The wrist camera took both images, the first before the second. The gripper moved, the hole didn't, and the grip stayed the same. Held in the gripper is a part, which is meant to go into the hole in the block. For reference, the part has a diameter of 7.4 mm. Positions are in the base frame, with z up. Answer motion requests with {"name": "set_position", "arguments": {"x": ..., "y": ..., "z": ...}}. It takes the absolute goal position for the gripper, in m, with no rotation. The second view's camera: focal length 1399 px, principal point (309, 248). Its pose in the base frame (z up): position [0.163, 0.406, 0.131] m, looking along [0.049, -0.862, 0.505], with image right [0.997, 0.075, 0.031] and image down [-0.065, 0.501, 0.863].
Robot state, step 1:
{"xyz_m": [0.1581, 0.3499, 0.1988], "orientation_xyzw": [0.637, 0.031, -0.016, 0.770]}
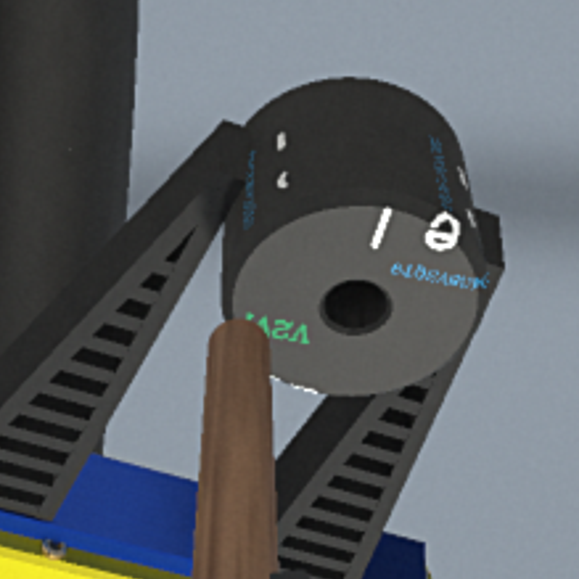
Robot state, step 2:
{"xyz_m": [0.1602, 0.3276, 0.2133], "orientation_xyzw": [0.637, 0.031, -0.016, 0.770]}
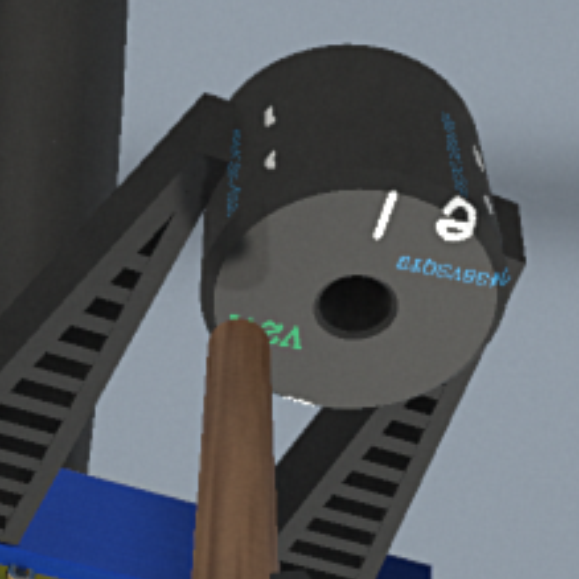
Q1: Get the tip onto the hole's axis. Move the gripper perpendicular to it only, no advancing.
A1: {"name": "set_position", "arguments": {"x": 0.1744, "y": 0.3280, "z": 0.2162}}

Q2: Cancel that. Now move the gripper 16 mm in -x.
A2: {"name": "set_position", "arguments": {"x": 0.1442, "y": 0.3276, "z": 0.2133}}

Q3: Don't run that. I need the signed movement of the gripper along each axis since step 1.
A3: [0.0021, -0.0223, 0.0145]

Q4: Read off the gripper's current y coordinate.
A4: 0.3276 m
